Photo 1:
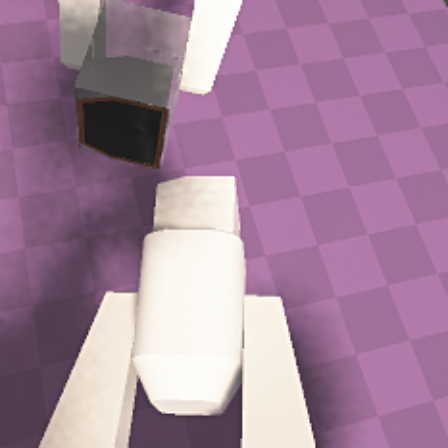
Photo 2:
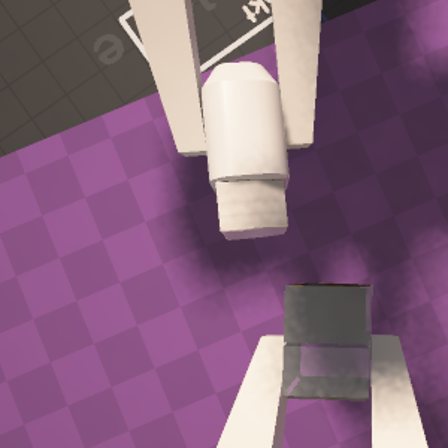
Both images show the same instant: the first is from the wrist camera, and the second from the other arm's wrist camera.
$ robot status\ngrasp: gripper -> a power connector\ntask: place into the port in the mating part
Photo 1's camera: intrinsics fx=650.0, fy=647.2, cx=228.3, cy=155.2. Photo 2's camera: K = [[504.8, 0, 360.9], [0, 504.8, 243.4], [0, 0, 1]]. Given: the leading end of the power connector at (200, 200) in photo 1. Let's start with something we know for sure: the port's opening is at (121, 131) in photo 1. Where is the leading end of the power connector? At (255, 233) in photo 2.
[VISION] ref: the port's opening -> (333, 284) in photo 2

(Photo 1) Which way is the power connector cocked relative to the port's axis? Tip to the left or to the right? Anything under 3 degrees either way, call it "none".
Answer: left

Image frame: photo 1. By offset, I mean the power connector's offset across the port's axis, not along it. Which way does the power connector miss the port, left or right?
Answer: right

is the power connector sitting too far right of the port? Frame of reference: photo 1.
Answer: yes

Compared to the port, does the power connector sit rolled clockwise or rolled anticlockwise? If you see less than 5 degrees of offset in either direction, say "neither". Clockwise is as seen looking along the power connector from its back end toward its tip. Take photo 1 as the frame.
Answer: anticlockwise

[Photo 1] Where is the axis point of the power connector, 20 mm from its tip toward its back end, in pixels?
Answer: (194, 299)

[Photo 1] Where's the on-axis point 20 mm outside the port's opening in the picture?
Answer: (95, 219)

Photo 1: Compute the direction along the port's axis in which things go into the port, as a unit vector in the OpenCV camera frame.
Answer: [0.16, -0.85, 0.50]

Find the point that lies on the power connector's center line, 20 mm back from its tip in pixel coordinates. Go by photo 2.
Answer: (247, 151)

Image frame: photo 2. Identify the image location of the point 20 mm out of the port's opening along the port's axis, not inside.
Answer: (335, 201)

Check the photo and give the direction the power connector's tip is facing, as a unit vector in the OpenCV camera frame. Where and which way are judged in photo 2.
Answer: [0.11, 0.99, -0.06]

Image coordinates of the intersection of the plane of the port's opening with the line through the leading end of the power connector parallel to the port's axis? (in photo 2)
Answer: (254, 283)

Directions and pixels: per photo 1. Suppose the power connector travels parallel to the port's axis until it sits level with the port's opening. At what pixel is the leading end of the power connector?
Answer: (210, 150)
